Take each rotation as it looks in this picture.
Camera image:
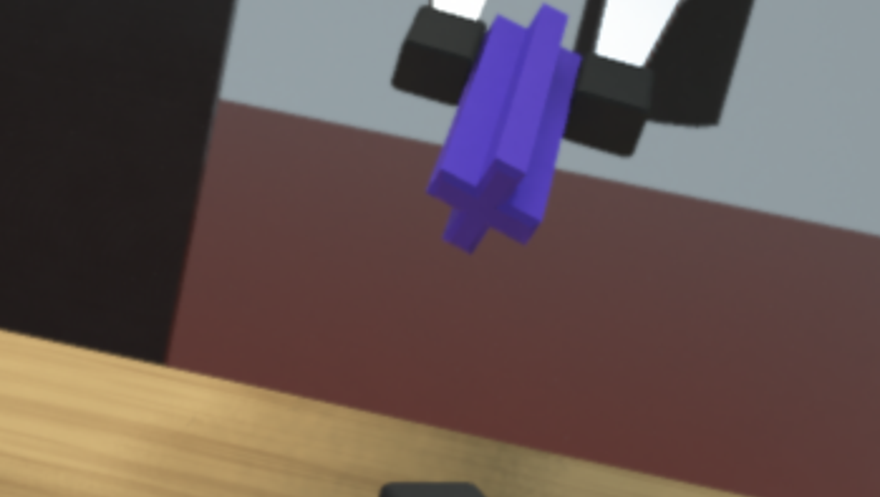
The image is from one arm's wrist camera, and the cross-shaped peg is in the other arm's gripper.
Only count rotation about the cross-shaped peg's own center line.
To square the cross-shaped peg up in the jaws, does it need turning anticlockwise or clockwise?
Anticlockwise
